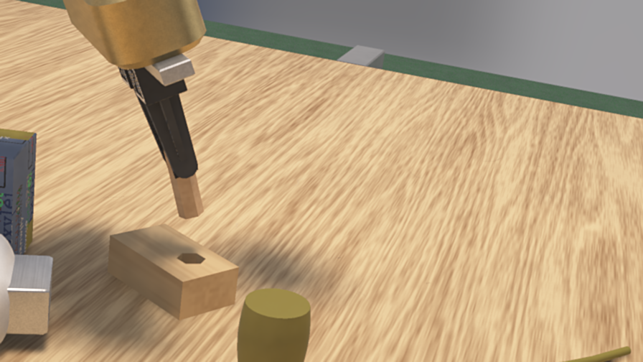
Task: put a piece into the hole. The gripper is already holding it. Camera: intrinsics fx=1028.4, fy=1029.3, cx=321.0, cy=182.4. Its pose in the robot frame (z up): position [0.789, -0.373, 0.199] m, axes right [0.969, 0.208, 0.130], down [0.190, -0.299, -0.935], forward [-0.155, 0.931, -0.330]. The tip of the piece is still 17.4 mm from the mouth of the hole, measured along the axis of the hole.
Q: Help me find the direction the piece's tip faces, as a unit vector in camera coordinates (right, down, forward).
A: [0.16, 0.92, 0.35]
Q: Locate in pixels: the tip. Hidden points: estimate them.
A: (191, 214)
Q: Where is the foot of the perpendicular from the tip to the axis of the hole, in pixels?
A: (195, 220)
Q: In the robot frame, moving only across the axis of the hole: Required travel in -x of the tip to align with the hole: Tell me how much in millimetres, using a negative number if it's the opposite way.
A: -4
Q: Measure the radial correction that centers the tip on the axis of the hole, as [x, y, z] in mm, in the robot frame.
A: [3.7, -6.3, 0.0]
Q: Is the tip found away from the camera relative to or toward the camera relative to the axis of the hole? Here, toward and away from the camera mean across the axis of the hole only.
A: away
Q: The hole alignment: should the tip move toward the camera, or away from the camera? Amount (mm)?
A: toward, 7 mm
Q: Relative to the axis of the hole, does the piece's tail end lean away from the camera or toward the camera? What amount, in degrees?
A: toward, 0.2°
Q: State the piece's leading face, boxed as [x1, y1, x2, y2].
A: [179, 209, 203, 219]
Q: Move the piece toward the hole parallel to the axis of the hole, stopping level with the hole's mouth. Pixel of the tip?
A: (187, 251)
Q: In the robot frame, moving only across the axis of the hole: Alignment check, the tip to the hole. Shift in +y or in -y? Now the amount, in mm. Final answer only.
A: -y, 6 mm
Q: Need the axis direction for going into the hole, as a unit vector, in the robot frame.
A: [0.00, 0.00, -1.00]
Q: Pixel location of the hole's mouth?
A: (191, 258)
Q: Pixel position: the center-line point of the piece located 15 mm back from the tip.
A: (184, 181)
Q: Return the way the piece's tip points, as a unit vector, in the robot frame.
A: [0.28, 0.09, -0.96]
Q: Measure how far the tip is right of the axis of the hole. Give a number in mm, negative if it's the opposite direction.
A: -2
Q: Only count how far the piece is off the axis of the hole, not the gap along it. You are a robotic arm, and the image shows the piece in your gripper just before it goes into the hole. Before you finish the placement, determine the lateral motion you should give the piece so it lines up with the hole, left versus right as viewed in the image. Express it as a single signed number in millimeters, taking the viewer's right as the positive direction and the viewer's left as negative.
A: +2 mm
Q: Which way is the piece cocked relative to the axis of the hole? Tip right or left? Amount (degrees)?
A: right, 16.9°
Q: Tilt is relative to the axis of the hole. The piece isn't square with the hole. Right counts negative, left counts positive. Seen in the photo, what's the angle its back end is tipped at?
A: 16.9°
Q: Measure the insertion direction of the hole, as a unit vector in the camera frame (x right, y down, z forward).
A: [-0.13, 0.94, 0.33]
